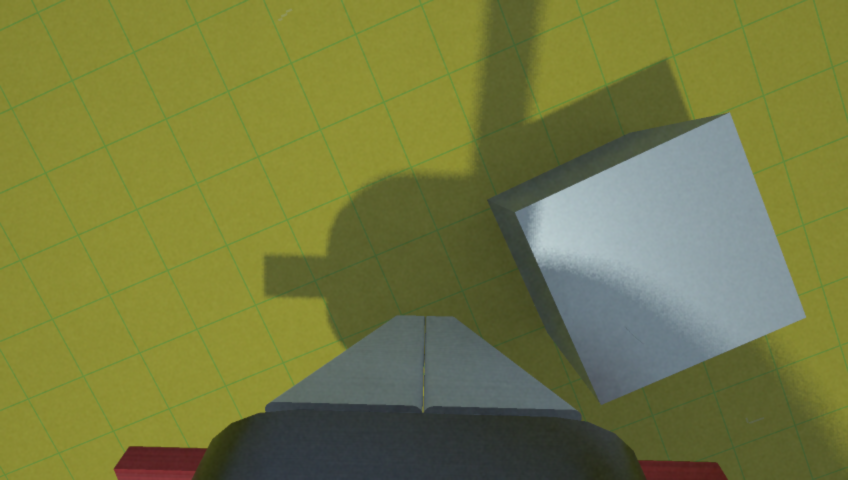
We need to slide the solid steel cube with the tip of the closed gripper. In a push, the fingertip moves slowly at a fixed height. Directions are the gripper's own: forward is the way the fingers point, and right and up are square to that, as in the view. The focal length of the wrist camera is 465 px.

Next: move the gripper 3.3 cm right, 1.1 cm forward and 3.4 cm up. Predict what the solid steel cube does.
It slides, and turns clockwise by about 20° (seen from above).
